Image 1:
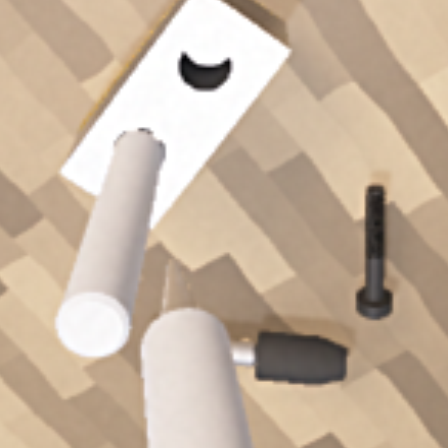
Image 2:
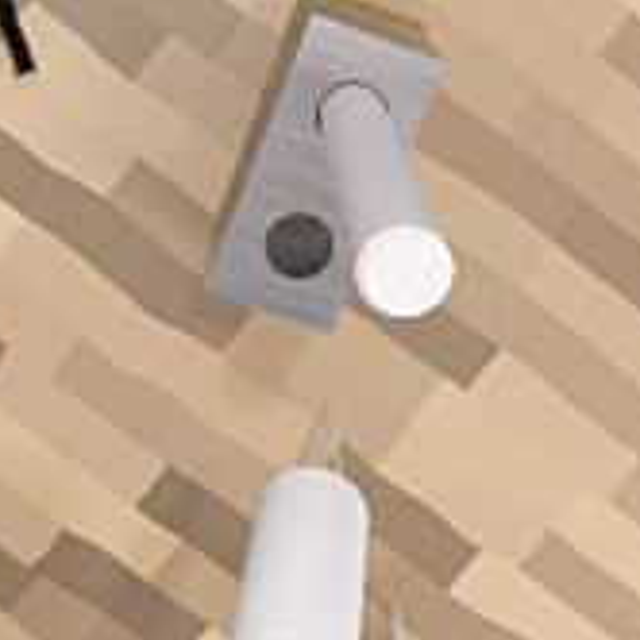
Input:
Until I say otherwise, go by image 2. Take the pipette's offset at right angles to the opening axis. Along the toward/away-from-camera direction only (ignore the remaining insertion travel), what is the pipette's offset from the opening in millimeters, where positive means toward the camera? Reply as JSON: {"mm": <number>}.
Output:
{"mm": 8}
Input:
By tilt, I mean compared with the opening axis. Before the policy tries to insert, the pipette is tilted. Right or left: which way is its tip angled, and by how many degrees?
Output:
Right, 8 degrees
